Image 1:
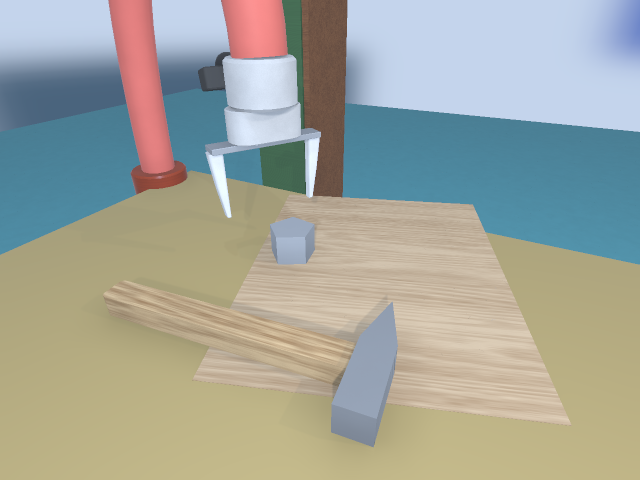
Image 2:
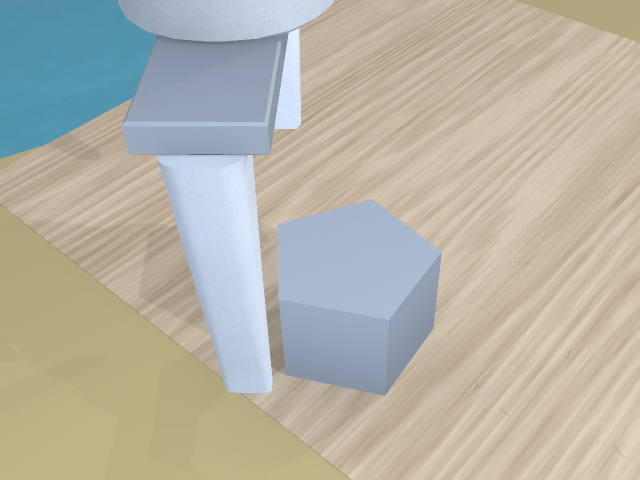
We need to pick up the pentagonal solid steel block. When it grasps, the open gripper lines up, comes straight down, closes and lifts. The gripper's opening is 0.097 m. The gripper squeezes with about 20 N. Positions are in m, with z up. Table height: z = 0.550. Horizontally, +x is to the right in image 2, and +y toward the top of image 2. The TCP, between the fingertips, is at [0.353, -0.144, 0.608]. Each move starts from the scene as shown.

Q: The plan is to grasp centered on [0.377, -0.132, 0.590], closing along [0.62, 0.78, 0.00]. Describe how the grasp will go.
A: The fingers miss it, and close on air.

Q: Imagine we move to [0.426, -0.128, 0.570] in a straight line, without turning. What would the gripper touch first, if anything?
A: Nothing

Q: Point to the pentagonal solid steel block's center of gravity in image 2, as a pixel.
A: [351, 296]
